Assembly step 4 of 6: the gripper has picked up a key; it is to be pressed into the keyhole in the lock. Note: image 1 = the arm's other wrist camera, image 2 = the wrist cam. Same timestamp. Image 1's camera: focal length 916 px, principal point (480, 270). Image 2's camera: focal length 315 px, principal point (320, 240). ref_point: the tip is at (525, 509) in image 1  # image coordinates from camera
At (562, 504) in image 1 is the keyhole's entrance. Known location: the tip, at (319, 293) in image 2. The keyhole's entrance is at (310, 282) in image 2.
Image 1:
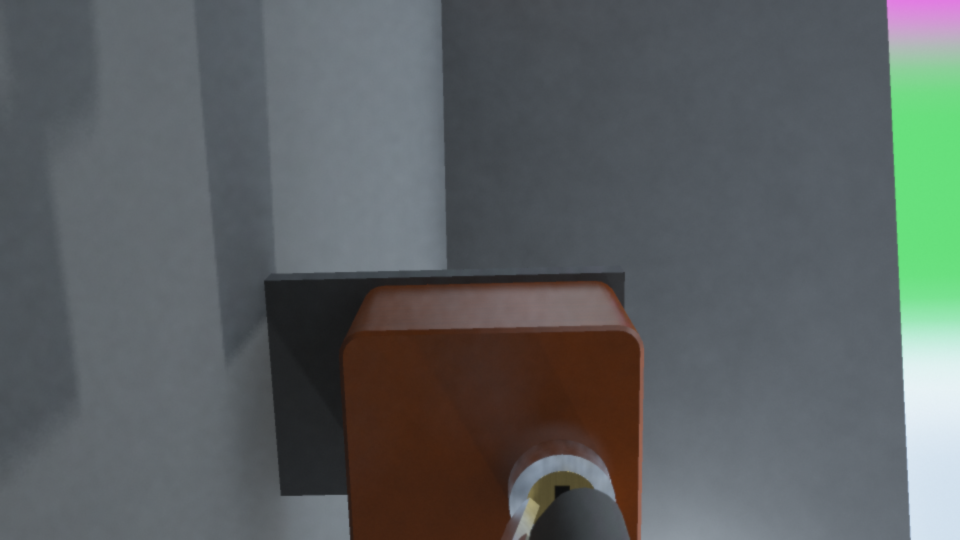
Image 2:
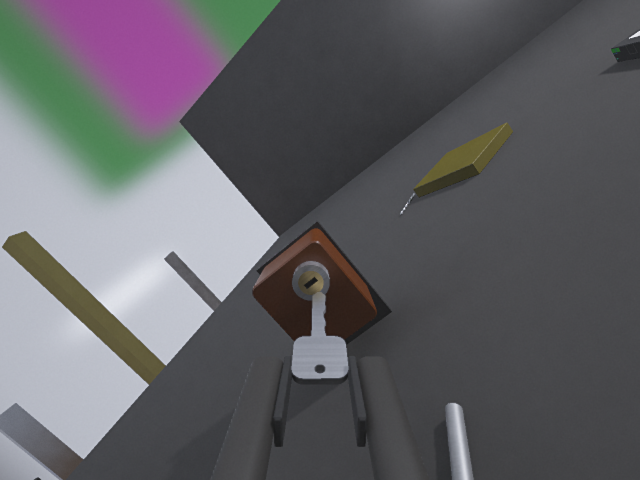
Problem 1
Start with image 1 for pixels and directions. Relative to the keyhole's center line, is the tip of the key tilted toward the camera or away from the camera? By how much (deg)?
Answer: away, 9°

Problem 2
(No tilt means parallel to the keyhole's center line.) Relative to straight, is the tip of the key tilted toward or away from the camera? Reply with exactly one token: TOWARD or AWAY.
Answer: AWAY

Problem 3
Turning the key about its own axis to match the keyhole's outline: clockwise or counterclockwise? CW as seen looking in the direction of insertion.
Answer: counterclockwise

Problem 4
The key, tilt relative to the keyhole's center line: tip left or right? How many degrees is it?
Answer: right, 10°

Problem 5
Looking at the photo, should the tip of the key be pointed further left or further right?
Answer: It should be pointed further left.
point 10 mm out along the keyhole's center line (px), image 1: (567, 533)
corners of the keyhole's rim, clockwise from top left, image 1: (554, 485), (570, 485), (570, 522), (554, 523)
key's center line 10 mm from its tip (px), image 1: (516, 530)
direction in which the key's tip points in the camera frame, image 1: [0.19, -0.08, 0.98]
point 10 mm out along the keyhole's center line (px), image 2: (310, 290)
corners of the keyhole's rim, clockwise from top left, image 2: (303, 285), (314, 276), (318, 280), (307, 289)
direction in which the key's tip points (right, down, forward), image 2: [-0.01, -0.44, 0.90]
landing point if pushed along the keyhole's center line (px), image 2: (319, 292)
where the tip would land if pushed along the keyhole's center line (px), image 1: (524, 505)
